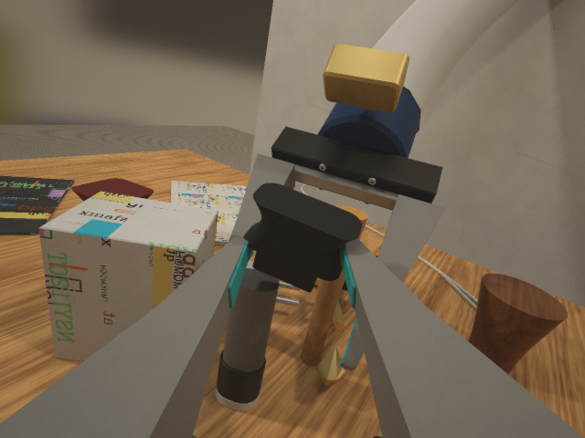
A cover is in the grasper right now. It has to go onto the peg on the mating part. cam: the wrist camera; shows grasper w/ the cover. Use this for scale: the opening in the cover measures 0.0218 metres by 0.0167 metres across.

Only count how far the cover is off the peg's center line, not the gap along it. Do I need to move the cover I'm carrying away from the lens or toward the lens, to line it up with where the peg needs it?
I need to move it toward the lens.
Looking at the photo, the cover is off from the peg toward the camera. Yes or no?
No
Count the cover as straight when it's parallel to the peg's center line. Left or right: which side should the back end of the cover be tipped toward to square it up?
Left
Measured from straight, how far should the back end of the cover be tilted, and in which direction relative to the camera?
12°, away from the camera
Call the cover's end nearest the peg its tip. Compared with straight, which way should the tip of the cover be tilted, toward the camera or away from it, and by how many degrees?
Toward the camera, 12°
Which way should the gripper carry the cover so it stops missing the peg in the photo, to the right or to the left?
It should carry it to the left.
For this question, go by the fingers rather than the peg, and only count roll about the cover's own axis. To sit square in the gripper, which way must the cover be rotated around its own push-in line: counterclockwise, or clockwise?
It must be rotated counterclockwise, by 17 degrees.
